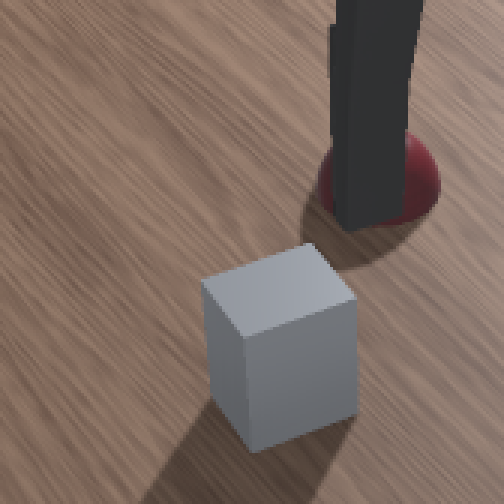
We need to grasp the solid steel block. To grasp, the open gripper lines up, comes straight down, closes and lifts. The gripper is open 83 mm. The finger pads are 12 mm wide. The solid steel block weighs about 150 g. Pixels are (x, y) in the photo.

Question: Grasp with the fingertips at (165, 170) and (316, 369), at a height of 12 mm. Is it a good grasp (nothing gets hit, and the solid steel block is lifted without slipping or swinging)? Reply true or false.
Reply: false
